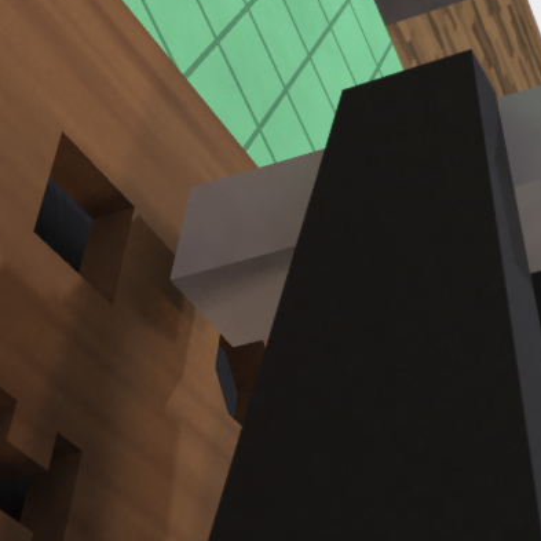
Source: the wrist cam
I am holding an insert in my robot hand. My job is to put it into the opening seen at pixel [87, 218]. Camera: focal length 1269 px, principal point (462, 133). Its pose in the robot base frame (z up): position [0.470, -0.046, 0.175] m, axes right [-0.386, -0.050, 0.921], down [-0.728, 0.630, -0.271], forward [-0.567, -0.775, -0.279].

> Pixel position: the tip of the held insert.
(211, 267)
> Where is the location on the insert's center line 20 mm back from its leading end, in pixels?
(383, 220)
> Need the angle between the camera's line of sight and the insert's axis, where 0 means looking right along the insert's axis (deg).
61.1°
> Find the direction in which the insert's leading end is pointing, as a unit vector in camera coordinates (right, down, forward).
[-0.92, 0.26, 0.29]
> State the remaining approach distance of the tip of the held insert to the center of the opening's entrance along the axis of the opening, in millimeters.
5 mm
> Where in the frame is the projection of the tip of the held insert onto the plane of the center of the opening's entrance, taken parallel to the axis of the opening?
(173, 277)
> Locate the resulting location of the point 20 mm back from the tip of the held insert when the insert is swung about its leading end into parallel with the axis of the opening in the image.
(383, 219)
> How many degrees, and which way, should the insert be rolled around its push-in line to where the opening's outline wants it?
1.8° counterclockwise.
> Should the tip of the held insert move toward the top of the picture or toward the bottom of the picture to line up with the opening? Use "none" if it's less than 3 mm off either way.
up
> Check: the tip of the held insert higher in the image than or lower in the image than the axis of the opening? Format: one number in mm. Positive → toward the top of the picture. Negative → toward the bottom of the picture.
-8
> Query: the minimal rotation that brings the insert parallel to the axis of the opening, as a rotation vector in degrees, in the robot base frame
[1, 0, 0]
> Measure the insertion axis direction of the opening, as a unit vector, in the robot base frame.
[0.00, 0.00, -1.00]
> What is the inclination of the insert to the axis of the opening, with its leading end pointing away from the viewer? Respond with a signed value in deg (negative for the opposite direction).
0.4
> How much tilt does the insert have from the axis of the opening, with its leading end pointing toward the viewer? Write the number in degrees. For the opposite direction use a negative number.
-0.4
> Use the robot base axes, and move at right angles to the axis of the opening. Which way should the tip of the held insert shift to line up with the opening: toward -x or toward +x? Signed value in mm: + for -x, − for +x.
-14
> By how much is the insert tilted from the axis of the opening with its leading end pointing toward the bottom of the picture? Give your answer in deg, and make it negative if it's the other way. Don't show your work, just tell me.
-0.4
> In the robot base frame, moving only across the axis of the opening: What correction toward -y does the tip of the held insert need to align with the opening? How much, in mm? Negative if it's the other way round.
-5
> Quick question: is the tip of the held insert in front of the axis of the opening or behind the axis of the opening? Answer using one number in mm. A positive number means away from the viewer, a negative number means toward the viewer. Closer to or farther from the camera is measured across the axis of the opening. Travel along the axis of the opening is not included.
12
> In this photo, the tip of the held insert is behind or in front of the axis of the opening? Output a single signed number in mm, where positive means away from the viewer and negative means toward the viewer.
12
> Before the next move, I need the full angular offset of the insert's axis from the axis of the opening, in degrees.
0.5°
